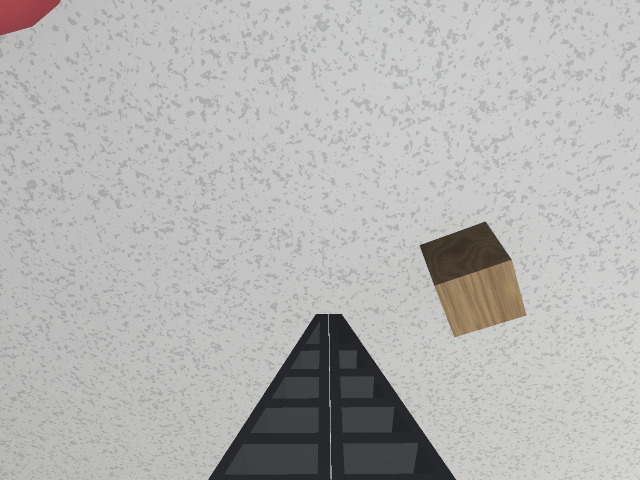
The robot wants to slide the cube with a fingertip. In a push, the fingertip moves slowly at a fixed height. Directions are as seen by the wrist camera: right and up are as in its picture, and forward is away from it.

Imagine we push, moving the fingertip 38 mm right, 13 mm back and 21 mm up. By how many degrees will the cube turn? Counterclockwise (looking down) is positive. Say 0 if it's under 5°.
-23

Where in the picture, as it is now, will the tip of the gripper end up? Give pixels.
(440, 276)

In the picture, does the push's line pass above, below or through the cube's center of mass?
Above it

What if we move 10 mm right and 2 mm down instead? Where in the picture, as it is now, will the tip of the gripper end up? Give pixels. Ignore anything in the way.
(355, 335)
